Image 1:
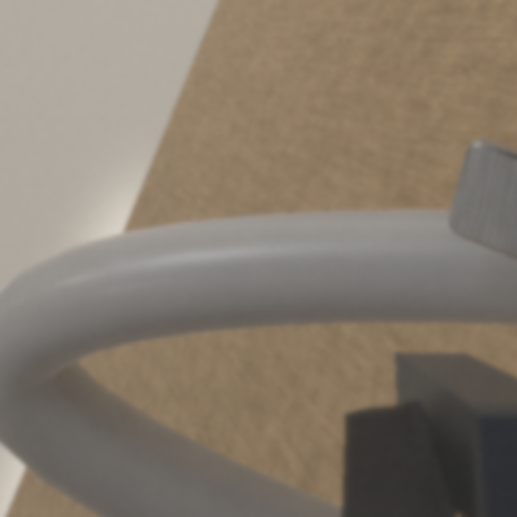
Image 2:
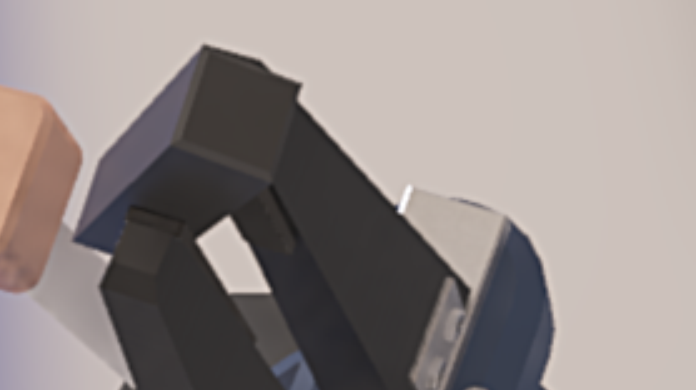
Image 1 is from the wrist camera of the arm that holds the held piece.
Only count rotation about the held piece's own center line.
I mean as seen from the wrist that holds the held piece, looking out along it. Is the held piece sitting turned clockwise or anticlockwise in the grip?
Clockwise
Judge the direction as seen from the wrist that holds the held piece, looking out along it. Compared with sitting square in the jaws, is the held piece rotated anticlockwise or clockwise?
Clockwise
